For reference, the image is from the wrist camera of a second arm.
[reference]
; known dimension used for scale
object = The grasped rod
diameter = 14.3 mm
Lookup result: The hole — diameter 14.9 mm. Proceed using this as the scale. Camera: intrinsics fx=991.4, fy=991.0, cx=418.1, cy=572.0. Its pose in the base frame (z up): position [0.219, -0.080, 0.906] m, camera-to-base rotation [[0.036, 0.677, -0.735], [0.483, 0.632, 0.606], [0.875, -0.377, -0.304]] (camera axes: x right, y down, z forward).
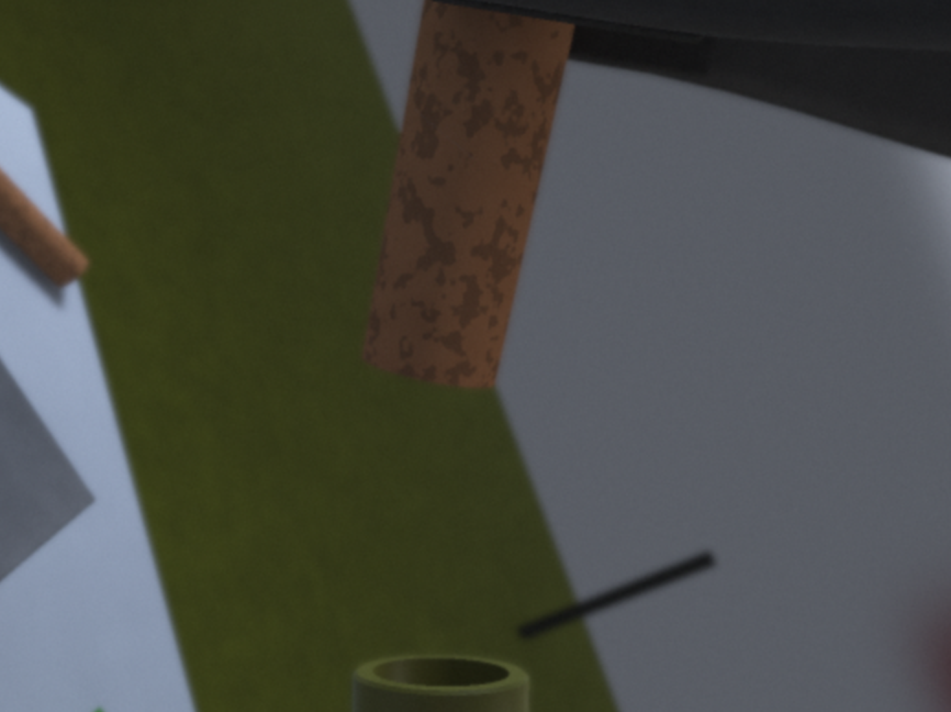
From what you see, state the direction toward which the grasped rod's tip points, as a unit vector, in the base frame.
[0.36, 0.70, -0.62]
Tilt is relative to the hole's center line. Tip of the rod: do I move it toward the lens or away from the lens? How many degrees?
Toward the lens, 14.0°
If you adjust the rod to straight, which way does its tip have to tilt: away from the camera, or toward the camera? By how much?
Toward the camera, 14.0 degrees
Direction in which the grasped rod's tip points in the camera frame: [-0.19, 0.92, 0.35]
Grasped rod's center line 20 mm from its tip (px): (468, 169)
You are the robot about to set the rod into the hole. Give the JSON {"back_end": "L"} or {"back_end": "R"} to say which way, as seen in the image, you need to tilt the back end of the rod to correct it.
{"back_end": "L"}
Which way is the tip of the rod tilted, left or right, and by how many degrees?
Left, 10.4 degrees
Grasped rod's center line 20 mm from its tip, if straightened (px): (432, 173)
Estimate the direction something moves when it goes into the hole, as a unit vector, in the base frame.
[0.59, 0.69, -0.42]
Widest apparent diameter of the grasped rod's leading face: 136 px
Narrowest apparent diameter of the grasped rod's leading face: 21 px
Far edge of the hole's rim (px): (440, 657)
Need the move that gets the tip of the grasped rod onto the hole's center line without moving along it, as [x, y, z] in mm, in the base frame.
[0.5, 0.7, 1.8]
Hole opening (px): (441, 671)
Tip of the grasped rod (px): (428, 370)
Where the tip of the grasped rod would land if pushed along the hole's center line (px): (423, 669)
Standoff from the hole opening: 32 mm
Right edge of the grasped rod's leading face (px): (495, 383)
